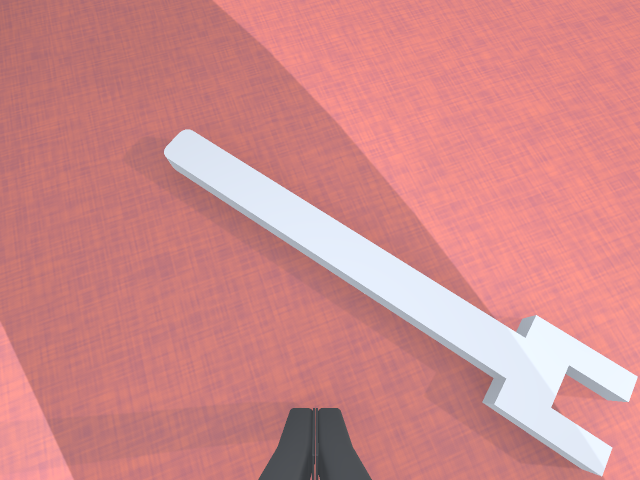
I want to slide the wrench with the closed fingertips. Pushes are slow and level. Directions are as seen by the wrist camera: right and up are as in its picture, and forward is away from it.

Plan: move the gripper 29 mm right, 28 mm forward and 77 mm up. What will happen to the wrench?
It slides, and turns clockwise by about 20° (seen from above).
